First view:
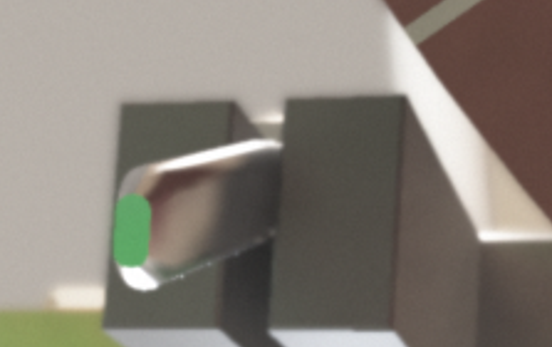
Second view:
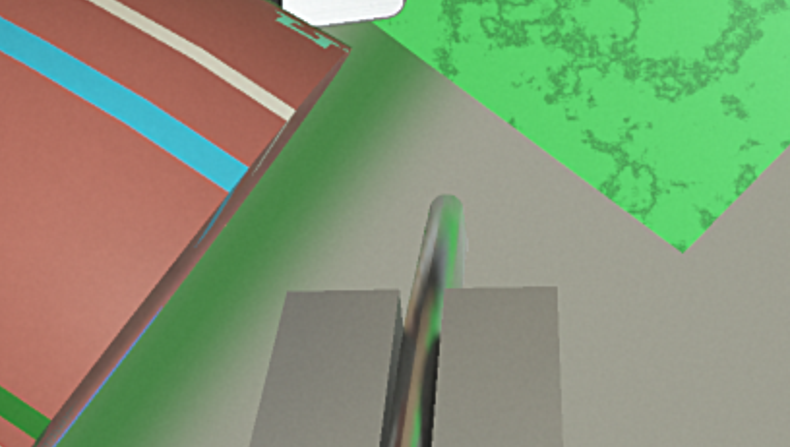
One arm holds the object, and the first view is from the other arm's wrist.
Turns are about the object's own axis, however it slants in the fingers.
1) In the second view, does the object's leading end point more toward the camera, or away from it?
Away
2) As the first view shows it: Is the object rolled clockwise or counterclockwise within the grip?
Clockwise
